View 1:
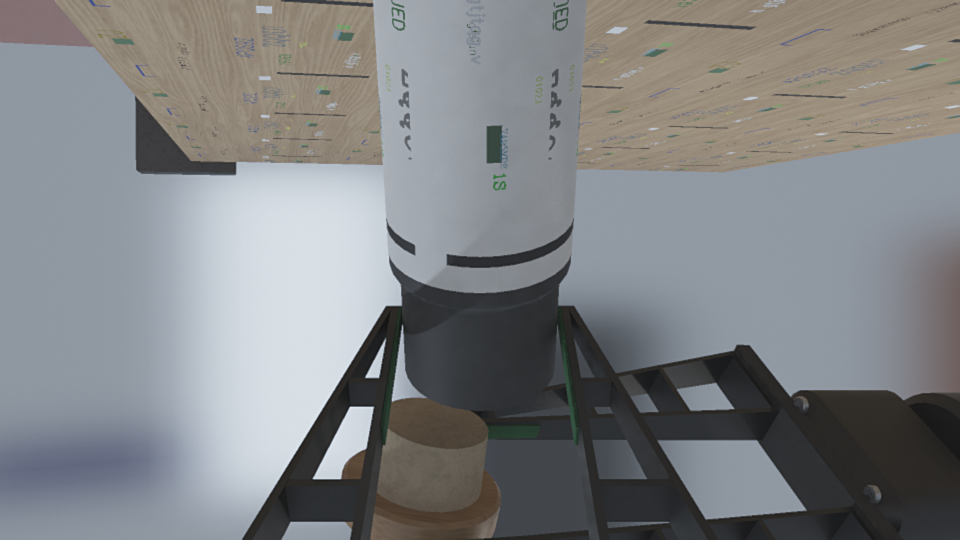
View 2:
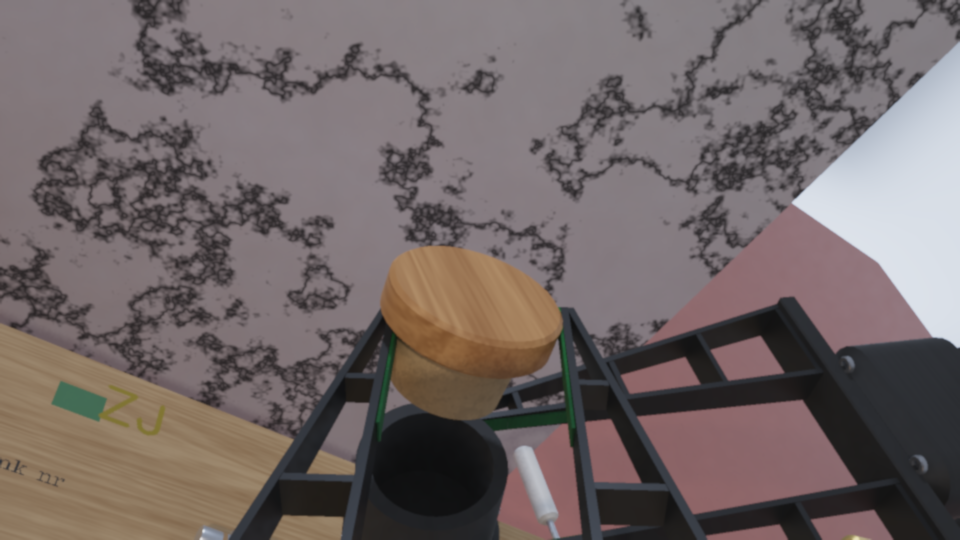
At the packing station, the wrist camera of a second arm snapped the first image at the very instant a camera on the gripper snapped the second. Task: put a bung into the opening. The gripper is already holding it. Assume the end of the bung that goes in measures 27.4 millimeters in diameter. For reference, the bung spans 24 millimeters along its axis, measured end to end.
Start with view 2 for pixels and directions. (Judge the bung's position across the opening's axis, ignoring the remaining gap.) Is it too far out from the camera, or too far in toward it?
Too far out from the camera, 11.1 mm.

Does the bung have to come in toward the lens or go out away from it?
in

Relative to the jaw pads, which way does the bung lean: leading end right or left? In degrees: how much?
17° left

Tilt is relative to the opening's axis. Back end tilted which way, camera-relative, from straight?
Away from the camera.

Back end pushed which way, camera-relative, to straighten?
Toward the camera.

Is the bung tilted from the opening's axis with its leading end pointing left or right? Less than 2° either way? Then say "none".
Left

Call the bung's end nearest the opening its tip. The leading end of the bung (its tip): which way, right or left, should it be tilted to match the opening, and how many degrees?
Right, 10°
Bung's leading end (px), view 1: (434, 421)
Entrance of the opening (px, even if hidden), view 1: (479, 362)
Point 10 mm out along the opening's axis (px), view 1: (479, 396)
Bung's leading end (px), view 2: (444, 382)
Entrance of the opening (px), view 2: (432, 462)
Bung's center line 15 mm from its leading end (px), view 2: (465, 327)
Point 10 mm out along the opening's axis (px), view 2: (437, 435)
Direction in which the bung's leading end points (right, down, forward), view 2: [-0.32, 0.84, 0.43]
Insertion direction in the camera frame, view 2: [-0.13, 0.73, 0.67]
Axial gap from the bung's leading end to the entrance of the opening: 14.4 mm
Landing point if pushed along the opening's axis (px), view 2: (437, 422)
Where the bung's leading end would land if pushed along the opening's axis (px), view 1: (433, 372)
